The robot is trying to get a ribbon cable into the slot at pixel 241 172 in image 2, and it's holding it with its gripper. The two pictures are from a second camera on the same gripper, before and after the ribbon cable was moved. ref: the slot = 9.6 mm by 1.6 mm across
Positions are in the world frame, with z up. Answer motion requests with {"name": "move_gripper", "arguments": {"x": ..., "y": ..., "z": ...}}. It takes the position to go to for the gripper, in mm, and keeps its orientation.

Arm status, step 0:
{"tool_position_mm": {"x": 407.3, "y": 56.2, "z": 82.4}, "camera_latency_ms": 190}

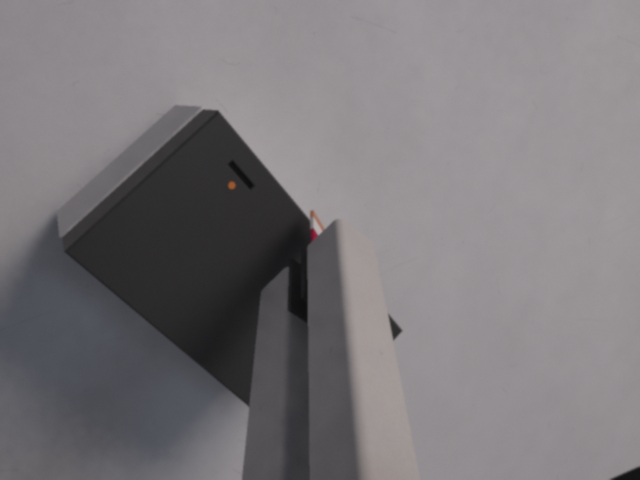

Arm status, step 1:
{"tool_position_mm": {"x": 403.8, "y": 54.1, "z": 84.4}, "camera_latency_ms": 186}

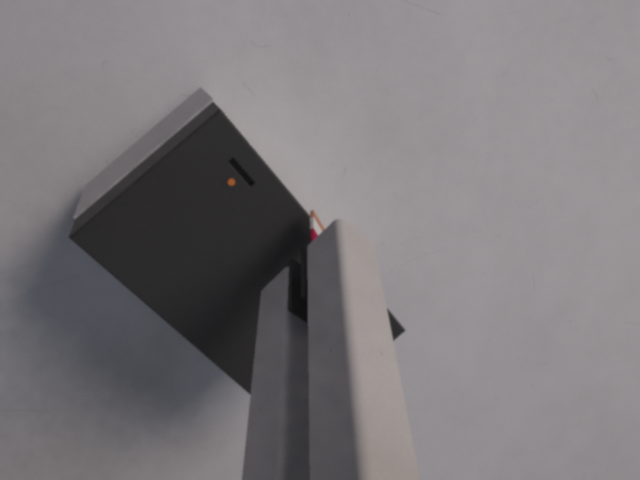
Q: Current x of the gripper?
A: 403.8 mm
